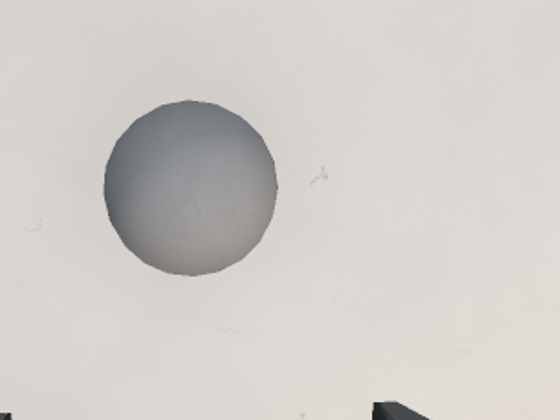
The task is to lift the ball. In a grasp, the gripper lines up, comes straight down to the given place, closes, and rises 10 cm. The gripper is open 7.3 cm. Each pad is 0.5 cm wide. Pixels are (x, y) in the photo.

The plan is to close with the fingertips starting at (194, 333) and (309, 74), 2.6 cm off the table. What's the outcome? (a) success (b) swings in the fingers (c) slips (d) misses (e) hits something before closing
c
